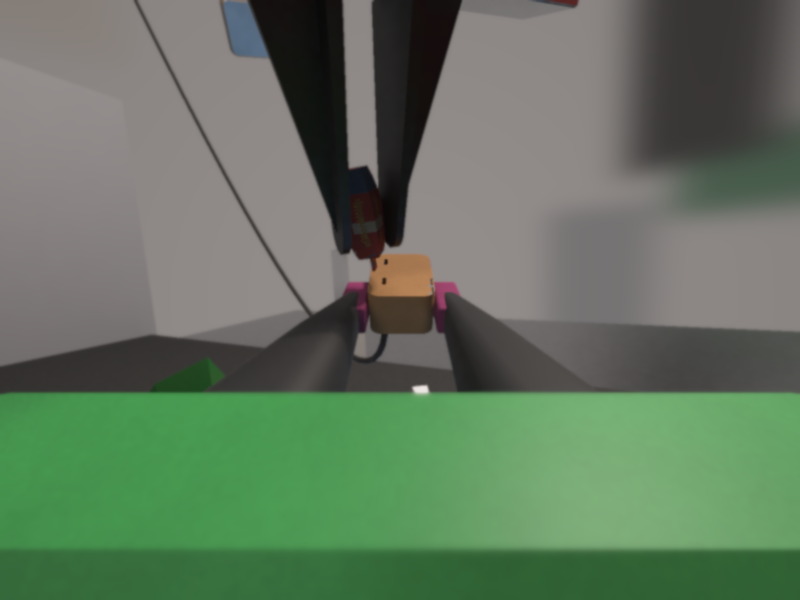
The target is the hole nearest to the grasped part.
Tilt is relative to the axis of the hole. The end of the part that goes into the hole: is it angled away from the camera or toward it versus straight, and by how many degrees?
Toward the camera, 7°
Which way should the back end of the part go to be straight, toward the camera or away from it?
Toward the camera, by 7°.
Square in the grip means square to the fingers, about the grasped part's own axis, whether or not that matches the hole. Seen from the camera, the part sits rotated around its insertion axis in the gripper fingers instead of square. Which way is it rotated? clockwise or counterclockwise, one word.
clockwise
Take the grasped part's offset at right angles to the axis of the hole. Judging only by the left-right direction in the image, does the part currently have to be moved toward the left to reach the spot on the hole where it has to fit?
No
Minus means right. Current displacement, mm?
3.4 mm
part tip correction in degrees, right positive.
-9
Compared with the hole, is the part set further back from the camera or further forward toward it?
Further back
